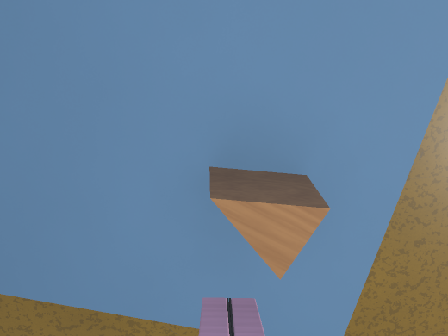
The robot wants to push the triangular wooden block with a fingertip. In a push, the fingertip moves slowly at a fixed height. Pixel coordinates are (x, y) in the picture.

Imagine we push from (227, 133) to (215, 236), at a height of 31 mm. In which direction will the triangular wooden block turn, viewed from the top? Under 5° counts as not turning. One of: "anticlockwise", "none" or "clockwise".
anticlockwise
